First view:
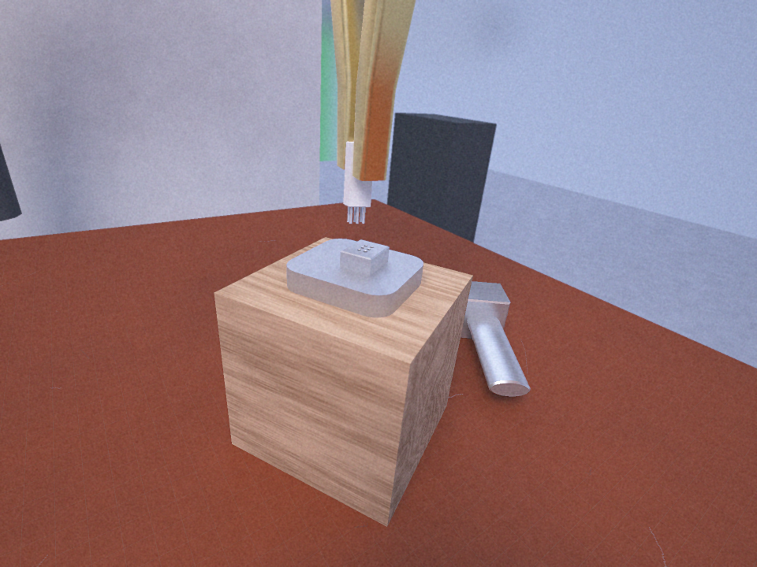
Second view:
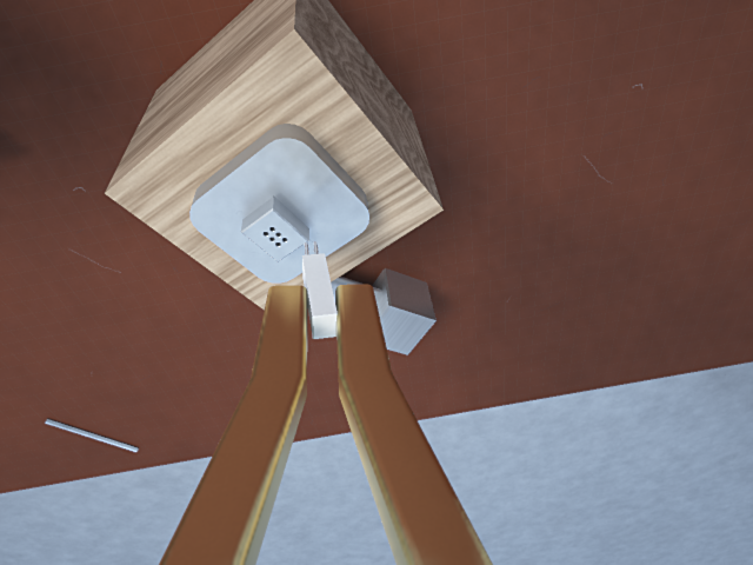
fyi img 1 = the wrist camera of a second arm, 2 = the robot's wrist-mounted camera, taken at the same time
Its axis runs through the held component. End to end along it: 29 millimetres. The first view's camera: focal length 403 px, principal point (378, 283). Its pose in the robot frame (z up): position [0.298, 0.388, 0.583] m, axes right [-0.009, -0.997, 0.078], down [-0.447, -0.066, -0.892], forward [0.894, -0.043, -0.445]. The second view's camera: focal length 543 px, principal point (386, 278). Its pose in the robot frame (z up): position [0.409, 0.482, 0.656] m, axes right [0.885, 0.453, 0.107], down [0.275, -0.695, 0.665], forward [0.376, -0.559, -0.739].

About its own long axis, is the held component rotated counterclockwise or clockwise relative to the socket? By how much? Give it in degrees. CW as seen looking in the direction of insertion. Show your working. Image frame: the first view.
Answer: Across its leading end, its midline runs from (348, 222) to (362, 222)
Matched to the socket, that would run from (352, 223) to (359, 221)
So it's rolled about 40° clockwise
So: 40° clockwise
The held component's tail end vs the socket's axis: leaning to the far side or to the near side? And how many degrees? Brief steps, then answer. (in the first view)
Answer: If it were straight, the held component would be seen about 72° from end-on
It's seen about 79° from end-on
Its tail end leans 79 - 72 = 7° to the far side, so its leading end points to the near side
So: 7° to the far side
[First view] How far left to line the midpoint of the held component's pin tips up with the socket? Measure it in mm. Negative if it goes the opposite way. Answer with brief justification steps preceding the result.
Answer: Leading end at (355, 222), socket at (365, 248)
Gap along the axis ≈ 6.7 mm
Pushed straight in, it lands at (354, 239)
Its miss has a component of 11.2 px left
Scale that way ≈ 2.64 px/mm
Offset = 11.2 / 2.64 = 4.2 mm
So: -4.2
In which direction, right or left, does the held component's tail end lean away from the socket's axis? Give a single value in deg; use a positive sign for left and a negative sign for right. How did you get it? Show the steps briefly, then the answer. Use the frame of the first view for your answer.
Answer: Leading end at (355, 222)
10 mm back along its center line: (357, 196)
If it were straight, that would be at (357, 196)
The difference has a component of 0.0 px right
At about 2.7 px/mm, that's 0.0 / 2.7 = 0.0 mm
Its tail end leans asin(0.0 / 10) = 0° that way
So: 0
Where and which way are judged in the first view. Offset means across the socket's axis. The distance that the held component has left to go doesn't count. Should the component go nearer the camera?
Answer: Yes
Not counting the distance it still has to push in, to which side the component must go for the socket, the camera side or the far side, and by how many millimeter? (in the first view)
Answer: To the camera side, 9.2 mm.
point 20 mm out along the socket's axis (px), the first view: (369, 194)
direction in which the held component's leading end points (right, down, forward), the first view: [-0.08, 0.94, 0.33]
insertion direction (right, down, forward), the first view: [-0.08, 0.89, 0.45]
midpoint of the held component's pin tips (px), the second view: (310, 250)
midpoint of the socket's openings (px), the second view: (275, 237)
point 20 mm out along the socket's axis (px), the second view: (272, 283)
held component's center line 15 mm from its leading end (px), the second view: (317, 287)
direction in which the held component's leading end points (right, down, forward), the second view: [-0.22, -0.69, 0.69]
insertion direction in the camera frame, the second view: [-0.11, -0.66, 0.74]
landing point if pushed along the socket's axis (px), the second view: (310, 235)
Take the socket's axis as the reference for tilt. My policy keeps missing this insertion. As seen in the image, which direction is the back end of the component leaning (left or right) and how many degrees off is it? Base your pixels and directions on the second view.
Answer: Right, 7 degrees
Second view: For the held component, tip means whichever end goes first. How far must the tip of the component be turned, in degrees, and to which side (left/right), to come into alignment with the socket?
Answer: 7 degrees, right
